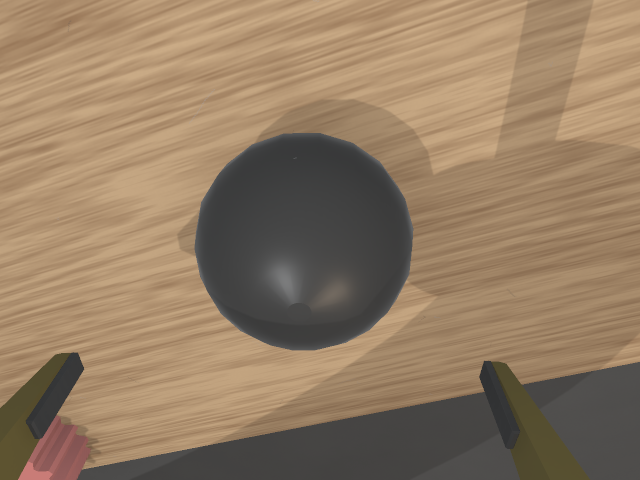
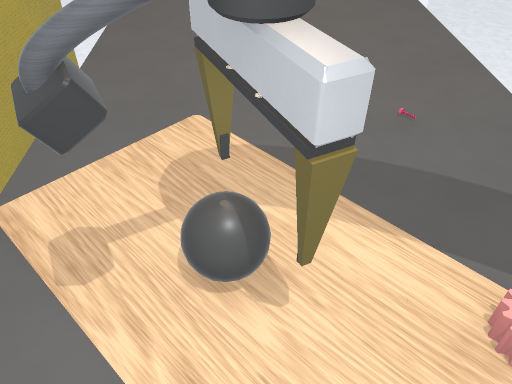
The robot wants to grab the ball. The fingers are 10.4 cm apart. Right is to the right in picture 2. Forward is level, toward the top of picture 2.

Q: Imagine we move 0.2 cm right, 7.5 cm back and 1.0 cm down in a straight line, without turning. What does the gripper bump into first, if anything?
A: The ball
